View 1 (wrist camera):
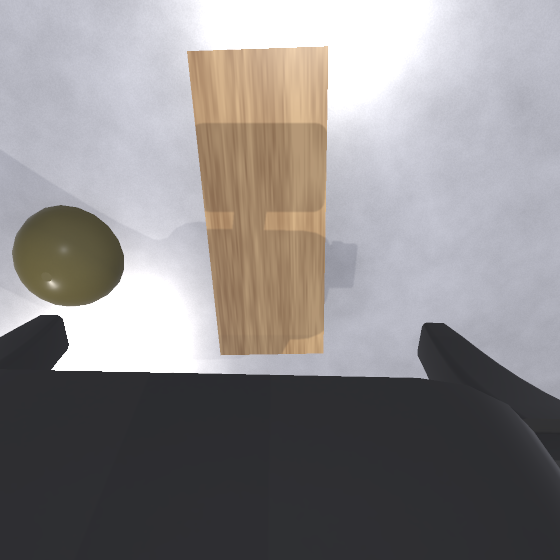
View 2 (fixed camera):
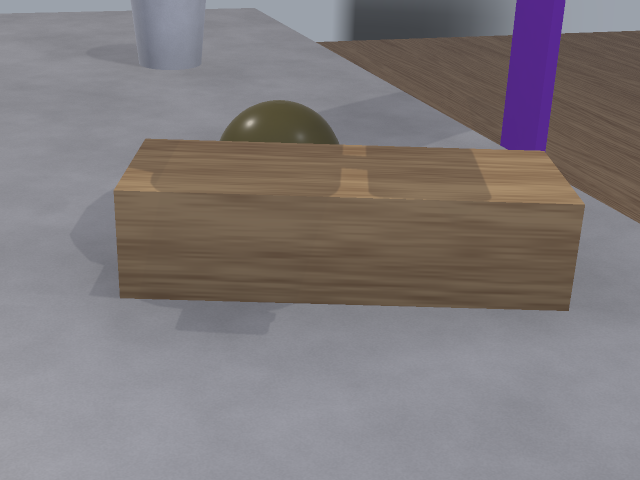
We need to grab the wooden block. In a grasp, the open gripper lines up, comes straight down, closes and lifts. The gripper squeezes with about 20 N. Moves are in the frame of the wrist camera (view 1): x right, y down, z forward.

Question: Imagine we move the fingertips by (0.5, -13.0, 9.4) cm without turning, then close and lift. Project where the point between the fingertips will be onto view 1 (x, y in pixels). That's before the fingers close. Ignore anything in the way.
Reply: (269, 38)

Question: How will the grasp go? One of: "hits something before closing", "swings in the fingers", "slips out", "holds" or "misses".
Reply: slips out

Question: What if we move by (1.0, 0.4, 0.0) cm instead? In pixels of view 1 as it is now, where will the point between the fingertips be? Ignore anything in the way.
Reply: (282, 350)

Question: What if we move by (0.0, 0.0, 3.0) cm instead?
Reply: (250, 323)
